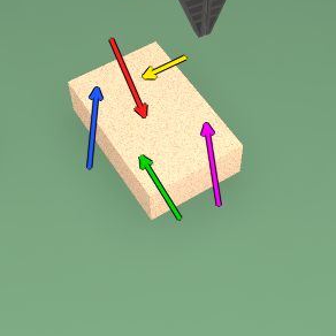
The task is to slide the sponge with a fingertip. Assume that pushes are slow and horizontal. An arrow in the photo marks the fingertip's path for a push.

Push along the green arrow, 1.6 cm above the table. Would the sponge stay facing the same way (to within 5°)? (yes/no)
no
